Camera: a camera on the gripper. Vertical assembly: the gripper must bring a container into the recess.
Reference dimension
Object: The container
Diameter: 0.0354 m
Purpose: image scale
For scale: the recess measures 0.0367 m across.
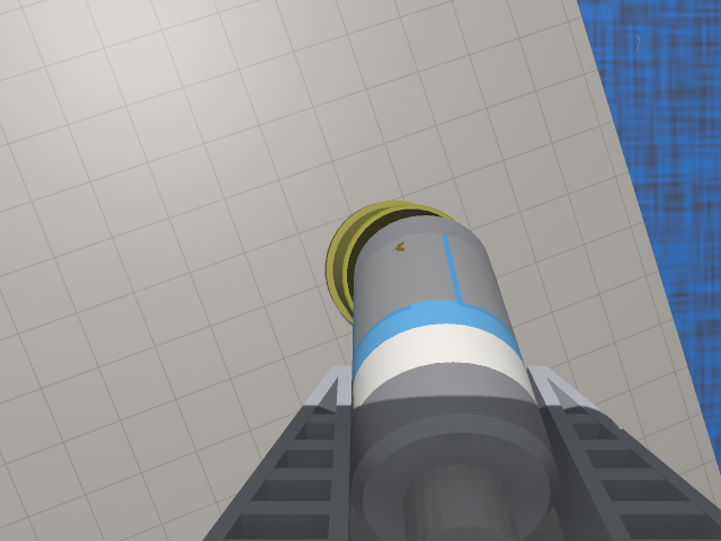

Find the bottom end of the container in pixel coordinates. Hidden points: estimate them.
[421, 273]
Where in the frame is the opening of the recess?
[411, 274]
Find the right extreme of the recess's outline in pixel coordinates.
[474, 273]
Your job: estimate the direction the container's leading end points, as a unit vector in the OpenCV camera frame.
[0.00, -0.51, 0.86]
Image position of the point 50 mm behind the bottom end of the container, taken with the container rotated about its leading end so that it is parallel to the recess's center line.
[484, 290]
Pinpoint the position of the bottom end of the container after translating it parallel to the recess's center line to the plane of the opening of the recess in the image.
[411, 270]
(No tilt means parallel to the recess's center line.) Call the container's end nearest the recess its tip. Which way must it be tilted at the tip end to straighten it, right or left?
left
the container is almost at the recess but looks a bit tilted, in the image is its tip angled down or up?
its tip is angled up.
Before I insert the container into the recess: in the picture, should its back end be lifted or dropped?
Lifted
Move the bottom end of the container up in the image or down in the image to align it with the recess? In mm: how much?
down, 1.2 mm
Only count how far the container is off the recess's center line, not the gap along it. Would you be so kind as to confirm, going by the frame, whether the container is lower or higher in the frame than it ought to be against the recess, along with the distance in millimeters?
Higher, 1.2 mm
